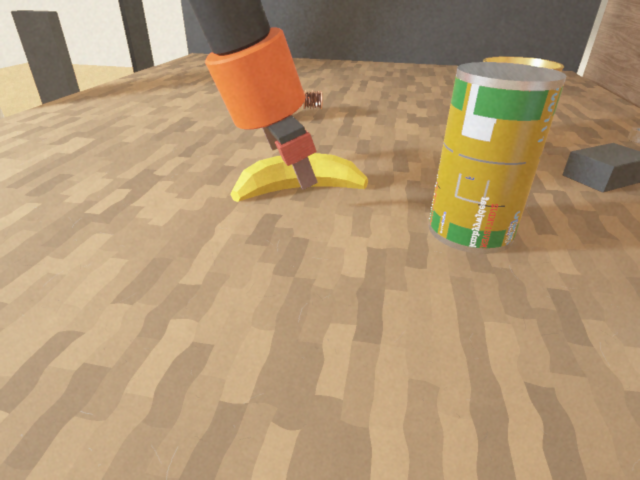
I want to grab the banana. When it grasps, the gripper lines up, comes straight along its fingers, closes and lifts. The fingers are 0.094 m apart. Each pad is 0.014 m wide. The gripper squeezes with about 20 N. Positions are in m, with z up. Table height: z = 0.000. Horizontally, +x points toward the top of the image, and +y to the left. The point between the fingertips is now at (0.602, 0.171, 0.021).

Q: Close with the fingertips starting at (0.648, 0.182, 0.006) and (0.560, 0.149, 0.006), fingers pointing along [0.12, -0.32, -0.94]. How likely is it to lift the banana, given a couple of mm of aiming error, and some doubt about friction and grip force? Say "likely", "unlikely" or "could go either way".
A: likely
